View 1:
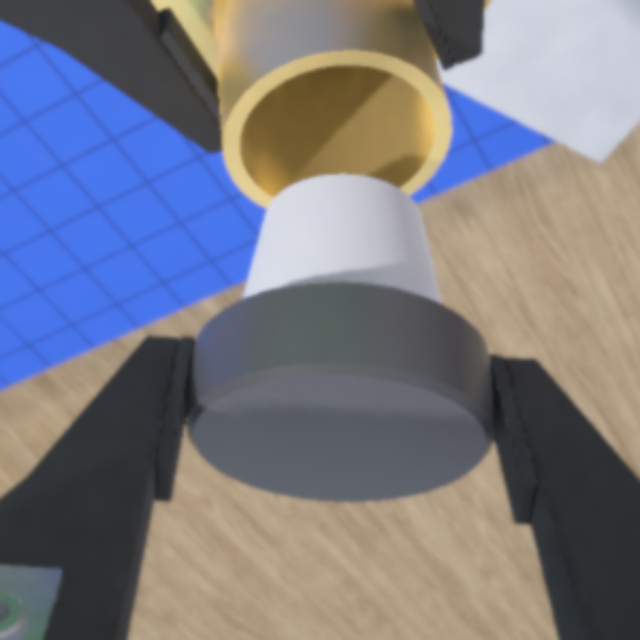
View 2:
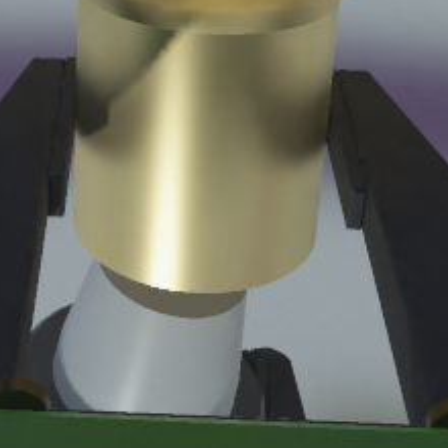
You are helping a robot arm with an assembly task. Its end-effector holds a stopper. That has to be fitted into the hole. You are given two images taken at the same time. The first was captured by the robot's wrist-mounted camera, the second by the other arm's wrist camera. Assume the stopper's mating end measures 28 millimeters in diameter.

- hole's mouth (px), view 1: [337, 142]
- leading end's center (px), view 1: [343, 222]
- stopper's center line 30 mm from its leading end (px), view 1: [339, 410]
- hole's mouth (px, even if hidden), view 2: [194, 220]
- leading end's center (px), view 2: [173, 264]
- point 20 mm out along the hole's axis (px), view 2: [187, 340]
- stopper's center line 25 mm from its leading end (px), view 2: [139, 392]
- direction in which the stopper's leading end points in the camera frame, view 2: [0.19, -0.90, -0.38]
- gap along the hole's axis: 0.0108 m
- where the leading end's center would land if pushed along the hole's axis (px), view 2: [176, 199]
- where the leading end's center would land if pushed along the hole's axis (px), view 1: [335, 170]

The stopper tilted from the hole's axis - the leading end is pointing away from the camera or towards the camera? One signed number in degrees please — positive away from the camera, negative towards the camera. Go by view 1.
-6

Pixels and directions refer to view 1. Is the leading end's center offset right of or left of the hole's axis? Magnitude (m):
left, 0.0010 m

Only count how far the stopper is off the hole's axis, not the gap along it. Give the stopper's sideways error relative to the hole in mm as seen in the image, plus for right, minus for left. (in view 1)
-1.0 mm

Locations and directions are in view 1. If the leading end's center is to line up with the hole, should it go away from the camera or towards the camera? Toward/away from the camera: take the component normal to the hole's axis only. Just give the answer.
towards

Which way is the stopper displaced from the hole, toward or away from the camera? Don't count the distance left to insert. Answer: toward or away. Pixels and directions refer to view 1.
away

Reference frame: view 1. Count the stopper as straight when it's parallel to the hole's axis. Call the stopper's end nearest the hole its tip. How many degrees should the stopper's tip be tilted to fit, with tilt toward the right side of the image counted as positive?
-8°

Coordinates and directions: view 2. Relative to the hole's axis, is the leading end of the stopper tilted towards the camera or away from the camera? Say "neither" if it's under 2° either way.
towards

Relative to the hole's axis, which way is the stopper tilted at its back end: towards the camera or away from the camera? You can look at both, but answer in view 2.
away
